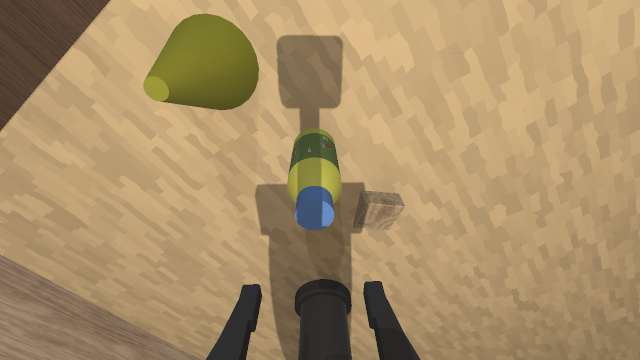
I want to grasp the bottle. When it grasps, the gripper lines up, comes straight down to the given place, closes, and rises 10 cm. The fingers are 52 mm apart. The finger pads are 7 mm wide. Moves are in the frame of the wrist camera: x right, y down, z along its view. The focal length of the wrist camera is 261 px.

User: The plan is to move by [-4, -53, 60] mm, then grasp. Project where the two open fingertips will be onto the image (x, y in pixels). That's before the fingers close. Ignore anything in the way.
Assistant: [273, 184] and [344, 182]

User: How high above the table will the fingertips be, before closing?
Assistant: 103 mm

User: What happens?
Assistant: It slips out as the fingers close.
